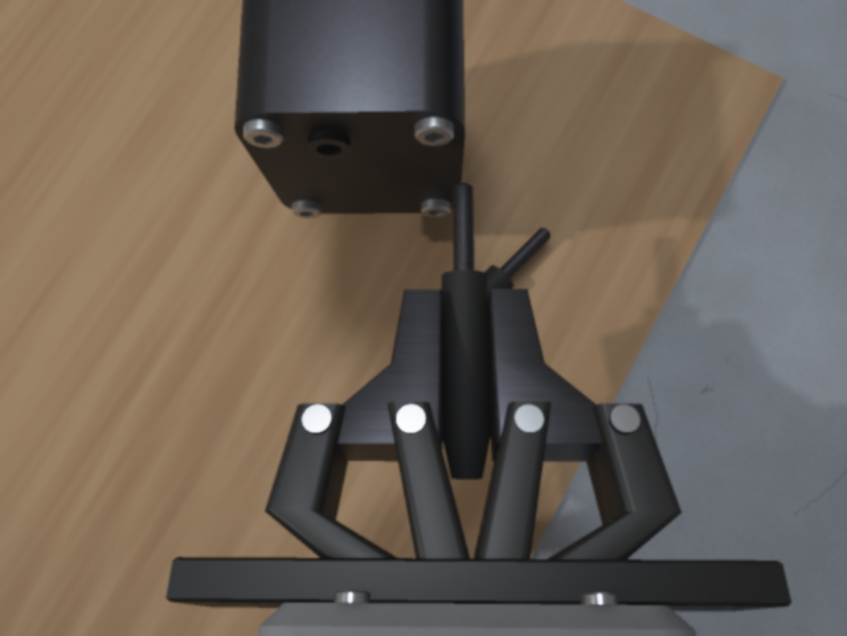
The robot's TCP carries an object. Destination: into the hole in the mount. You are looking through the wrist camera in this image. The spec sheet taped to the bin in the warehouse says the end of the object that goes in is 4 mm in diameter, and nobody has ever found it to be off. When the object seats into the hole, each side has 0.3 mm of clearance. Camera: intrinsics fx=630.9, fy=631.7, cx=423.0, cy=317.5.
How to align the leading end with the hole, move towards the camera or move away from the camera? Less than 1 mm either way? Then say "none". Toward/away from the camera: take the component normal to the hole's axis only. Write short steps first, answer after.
Leading end at [462, 185], hole at [329, 149]
Gap along the axis ≈ 2.8 mm
Pushed straight in, it lands at [462, 171]
Its miss has a component of 19.6 px away from the camera
Scale that way ≈ 2.32 px/mm
Offset = 19.6 / 2.32 = 8.4 mm
Answer: towards
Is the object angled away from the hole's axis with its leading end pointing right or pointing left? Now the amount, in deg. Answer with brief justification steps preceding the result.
Leading end at [462, 185]
50 mm back along its center line: [466, 447]
If it were straight, that would be at [466, 447]
The difference has a component of 0.7 px right
At about 5.52 px/mm, that's 0.7 / 5.52 = 0.1 mm
Its rear end leans asin(0.1 / 50) = 0° that way
Answer: 0°
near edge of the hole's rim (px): [327, 143]
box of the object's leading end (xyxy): [455, 182, 470, 188]
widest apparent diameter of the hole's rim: 26 px
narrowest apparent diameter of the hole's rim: 11 px
